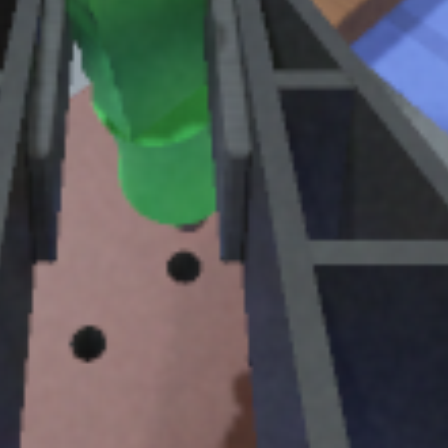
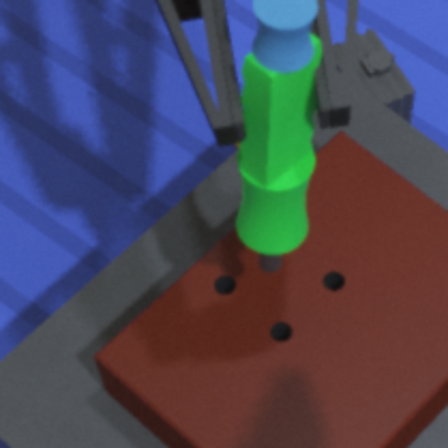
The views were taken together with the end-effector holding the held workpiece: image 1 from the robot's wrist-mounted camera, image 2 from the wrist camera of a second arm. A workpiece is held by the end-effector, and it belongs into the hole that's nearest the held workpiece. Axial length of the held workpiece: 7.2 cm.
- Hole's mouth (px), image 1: (184, 267)
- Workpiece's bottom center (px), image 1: (189, 214)
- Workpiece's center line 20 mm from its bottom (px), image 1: (171, 143)
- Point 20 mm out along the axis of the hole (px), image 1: (178, 200)
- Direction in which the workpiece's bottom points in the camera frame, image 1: [0.13, 0.60, 0.79]
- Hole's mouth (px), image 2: (281, 332)
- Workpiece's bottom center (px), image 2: (269, 263)
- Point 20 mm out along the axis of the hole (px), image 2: (279, 289)
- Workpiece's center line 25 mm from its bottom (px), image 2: (274, 188)
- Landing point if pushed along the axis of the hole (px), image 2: (272, 316)
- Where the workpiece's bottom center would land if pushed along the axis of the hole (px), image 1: (194, 294)
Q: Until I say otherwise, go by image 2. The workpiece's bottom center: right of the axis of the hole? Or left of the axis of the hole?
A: Left
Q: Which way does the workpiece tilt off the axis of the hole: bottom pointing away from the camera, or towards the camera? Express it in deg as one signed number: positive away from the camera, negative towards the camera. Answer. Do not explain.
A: -5
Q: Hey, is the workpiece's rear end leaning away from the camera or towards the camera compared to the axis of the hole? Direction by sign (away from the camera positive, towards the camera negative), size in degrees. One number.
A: 5
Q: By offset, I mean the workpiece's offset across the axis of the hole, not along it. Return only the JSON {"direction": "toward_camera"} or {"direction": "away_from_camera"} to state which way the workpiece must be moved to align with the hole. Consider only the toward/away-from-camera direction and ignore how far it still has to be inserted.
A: {"direction": "toward_camera"}
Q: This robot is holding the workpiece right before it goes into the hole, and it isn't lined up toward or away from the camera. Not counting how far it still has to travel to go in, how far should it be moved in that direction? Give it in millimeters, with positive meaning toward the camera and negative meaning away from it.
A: +4.0 mm
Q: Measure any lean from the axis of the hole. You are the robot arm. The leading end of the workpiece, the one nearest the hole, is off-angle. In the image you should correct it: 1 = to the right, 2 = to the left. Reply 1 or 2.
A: 1
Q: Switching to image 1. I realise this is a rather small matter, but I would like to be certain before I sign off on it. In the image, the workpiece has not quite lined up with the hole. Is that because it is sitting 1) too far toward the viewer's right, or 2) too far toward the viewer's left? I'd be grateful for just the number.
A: 1
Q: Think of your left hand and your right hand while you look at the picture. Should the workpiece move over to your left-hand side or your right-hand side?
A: It should move over to the left-hand side.
